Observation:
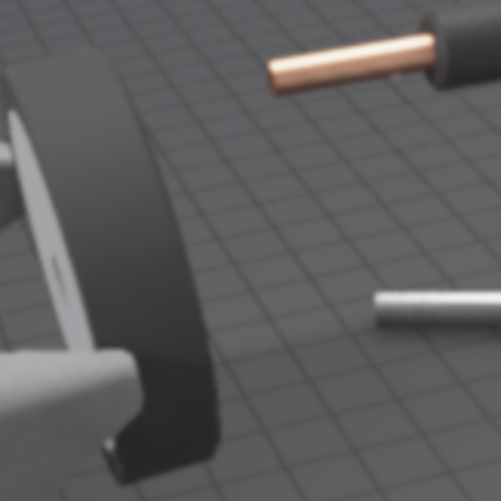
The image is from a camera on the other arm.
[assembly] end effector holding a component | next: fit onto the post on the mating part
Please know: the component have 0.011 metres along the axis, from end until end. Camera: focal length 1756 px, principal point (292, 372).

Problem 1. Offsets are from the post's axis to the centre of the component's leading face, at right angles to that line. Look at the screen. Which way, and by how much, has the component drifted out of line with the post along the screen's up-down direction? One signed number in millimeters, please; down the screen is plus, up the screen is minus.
+16.9 mm
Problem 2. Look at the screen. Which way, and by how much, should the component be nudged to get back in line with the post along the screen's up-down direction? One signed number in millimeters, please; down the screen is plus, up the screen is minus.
-16.9 mm
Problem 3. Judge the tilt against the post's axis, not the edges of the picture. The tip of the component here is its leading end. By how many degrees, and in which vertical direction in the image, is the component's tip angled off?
5.0° up
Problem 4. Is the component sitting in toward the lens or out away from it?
in
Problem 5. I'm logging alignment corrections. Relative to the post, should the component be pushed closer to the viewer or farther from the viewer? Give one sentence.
It should be pushed farther from the viewer.
